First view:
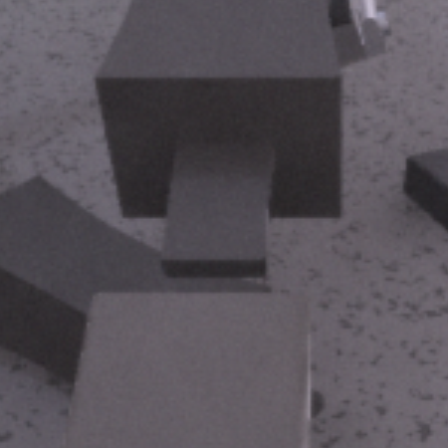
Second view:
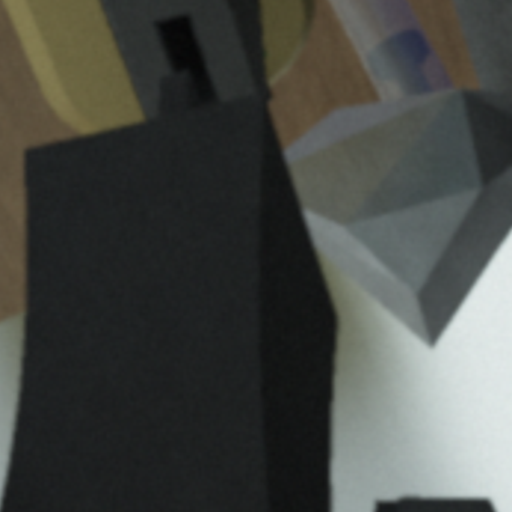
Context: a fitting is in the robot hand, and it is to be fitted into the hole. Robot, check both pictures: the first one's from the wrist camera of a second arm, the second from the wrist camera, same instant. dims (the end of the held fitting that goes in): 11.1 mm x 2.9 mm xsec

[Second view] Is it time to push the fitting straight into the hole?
Yes. It's lined up and straight, so guide it straight in.
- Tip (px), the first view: (213, 269)
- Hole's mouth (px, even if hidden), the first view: (205, 333)
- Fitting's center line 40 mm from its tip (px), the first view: (236, 43)
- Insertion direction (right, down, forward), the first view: [-0.01, 0.73, -0.68]
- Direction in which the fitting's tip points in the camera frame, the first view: [-0.01, 0.74, -0.68]
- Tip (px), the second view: (190, 113)
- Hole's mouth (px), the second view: (188, 63)
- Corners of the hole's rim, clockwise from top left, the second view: (157, 23), (188, 15), (218, 101), (188, 108)
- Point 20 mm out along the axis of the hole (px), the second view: (188, 182)
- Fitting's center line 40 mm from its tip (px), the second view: (183, 419)
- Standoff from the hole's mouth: 9.0 mm
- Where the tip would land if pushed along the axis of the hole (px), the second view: (190, 63)
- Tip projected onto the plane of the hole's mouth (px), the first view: (206, 333)
